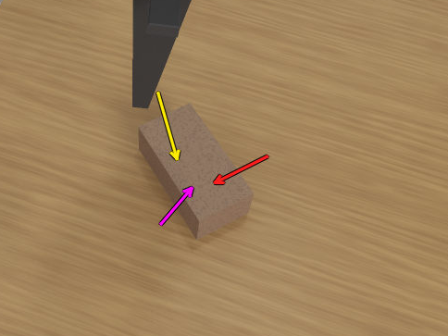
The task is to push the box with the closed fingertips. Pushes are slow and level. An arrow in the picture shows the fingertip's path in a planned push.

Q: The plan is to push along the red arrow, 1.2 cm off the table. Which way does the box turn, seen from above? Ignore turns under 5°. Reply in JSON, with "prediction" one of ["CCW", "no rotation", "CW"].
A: {"prediction": "CW"}
